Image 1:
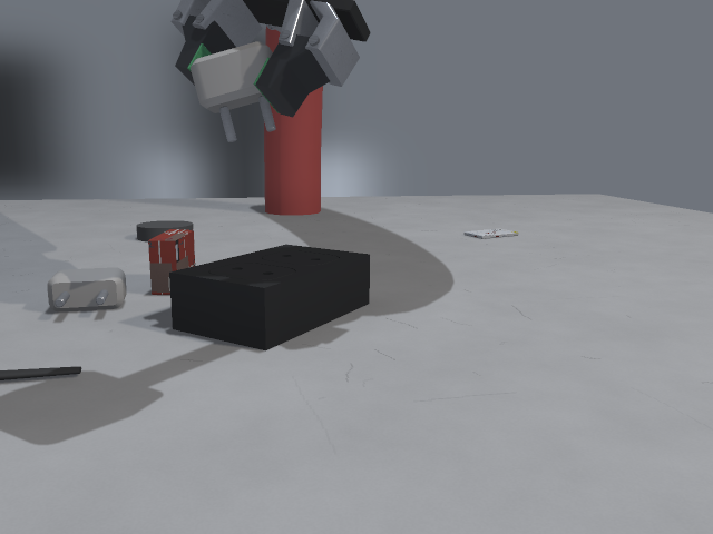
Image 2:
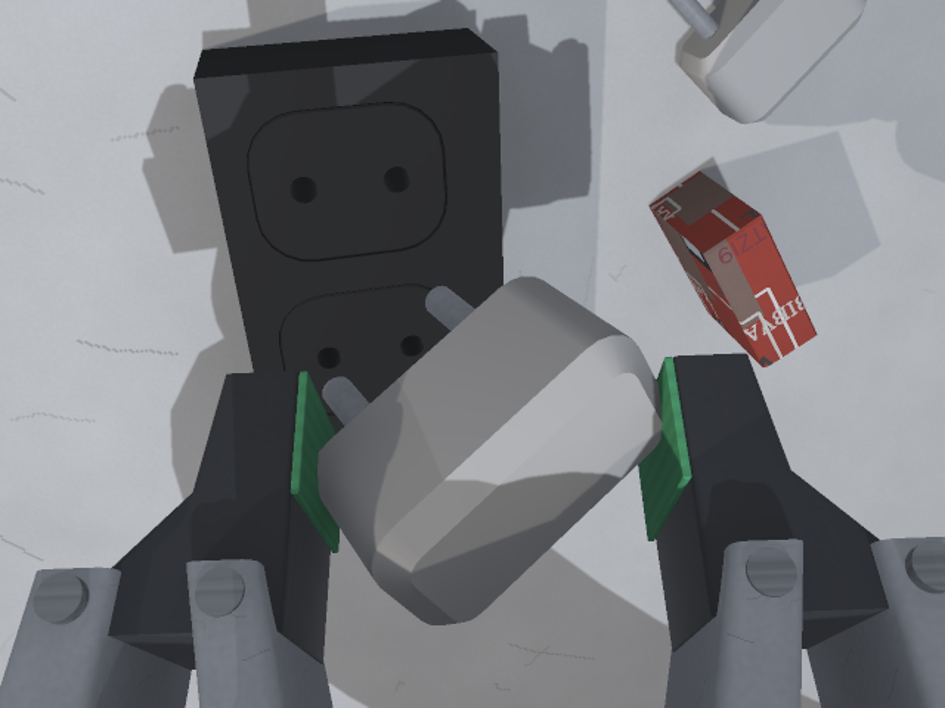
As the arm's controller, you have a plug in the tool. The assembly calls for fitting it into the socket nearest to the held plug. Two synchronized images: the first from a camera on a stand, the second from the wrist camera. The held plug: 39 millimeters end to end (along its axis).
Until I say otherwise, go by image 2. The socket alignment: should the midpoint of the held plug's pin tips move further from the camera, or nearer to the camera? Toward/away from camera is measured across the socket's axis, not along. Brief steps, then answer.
Image 2: tip at (386, 343), socket at (350, 184)
Image 1: tip at (252, 136), socket at (252, 271)
Let g be the gap along the axis, d the offset away from image 2's camera, and s the offset to the right in image 2
s ≈ -1.1 mm
In image 2 it looks 22.2 mm out along the axis: 0.33 g + 0.94 d + 0.01 s = 22.2
In image 1 it looks 62.7 mm out along the axis: 0.98 g + 0.18 d + 0.12 s = 62.7
Solving: g = 63.9 mm, d = 1.2 mm
Answer: Nearer

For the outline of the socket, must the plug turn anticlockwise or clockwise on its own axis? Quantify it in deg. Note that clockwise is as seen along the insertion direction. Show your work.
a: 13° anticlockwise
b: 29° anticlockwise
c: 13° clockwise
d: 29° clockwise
Across its tip, its midline runs from (324, 398) to (448, 289)
Matched to the socket, that would run from (309, 368) to (458, 320)
So it's rolled about 29° anticlockwise
Answer: d

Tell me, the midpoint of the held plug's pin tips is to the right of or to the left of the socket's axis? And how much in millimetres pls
Left, 1.1 mm

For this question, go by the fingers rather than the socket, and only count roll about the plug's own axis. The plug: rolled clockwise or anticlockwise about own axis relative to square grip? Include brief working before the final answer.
Across its tip, its midline runs from (324, 398) to (448, 289)
Square in the fingers, that would run from (309, 368) to (458, 319)
So it's rolled about 28° anticlockwise
Answer: Anticlockwise

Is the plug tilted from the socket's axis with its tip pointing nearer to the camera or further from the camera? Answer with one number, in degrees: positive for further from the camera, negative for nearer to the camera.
-4

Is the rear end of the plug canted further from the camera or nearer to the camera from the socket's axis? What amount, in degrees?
Further, 4°

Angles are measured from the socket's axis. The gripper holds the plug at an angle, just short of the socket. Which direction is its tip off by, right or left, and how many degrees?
Left, 18 degrees

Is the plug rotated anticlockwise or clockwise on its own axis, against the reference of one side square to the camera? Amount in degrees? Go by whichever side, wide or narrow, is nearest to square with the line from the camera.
Clockwise, 4°
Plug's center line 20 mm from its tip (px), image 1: (240, 94)
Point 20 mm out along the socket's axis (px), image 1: (251, 230)
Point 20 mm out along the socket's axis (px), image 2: (360, 220)
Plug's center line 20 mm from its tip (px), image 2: (457, 413)
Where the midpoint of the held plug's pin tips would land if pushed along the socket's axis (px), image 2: (347, 191)
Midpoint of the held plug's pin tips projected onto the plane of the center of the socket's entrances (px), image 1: (255, 270)

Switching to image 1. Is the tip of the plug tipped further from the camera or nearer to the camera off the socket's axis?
Nearer

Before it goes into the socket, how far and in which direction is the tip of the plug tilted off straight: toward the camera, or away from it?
13° toward the camera
